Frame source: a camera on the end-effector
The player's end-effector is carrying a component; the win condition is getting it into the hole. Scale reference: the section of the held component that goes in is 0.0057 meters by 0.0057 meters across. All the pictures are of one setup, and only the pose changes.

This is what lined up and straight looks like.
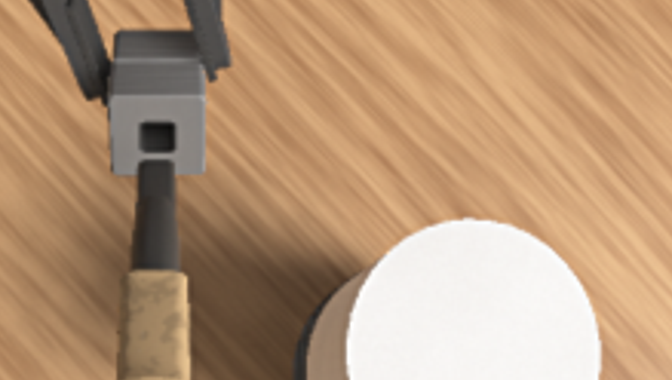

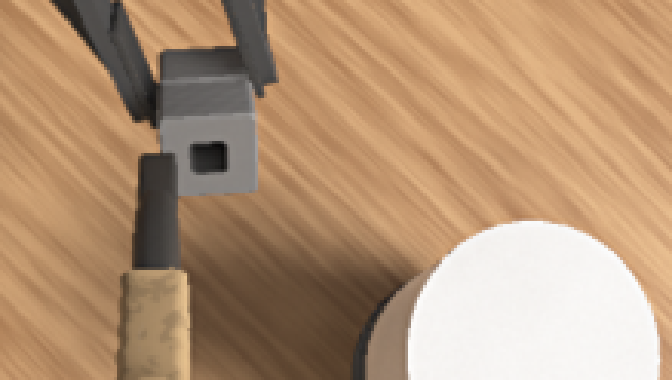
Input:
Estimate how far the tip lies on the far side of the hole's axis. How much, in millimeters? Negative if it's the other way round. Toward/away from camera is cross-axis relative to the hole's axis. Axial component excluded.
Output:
-4
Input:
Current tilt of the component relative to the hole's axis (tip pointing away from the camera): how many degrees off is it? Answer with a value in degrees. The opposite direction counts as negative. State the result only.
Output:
-2
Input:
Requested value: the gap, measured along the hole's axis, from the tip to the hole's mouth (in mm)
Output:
7

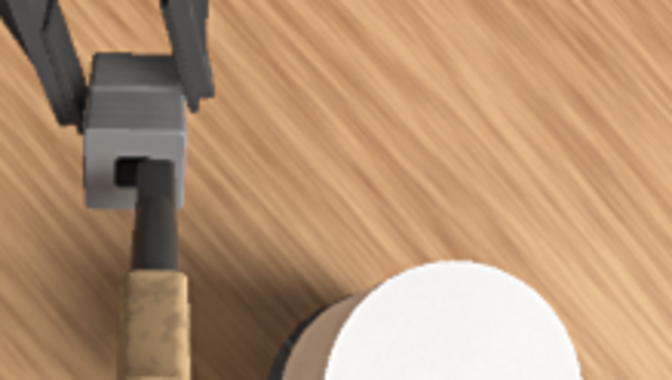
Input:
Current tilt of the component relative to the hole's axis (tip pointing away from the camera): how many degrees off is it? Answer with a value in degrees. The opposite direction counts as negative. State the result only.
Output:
2
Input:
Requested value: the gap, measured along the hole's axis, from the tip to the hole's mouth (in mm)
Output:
0

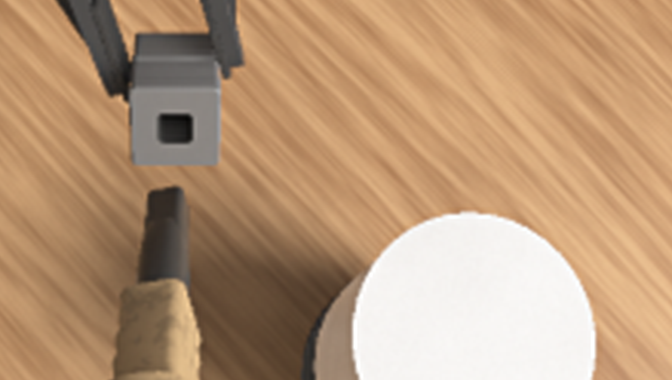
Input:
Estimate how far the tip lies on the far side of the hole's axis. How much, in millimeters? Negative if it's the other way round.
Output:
1
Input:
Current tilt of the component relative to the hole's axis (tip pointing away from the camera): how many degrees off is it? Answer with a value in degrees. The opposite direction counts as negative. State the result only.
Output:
3
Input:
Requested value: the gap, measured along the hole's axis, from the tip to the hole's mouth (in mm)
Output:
20

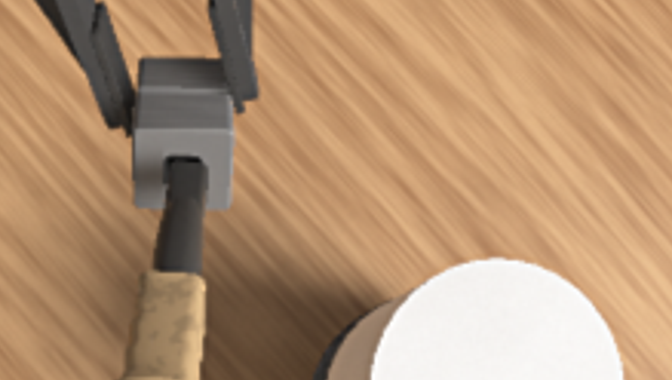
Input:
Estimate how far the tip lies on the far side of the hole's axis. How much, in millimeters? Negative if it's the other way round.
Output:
-1
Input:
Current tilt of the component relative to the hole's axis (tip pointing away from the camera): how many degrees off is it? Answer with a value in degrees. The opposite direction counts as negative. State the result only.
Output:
0
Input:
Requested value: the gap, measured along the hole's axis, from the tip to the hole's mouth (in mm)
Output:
3

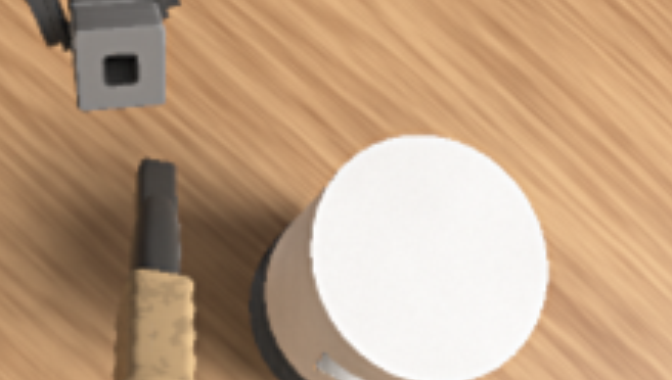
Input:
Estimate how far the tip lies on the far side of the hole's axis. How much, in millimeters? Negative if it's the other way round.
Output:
5
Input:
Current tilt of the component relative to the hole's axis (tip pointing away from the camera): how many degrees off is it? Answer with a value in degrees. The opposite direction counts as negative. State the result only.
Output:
-1
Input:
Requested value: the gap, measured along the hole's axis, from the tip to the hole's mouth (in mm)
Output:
25
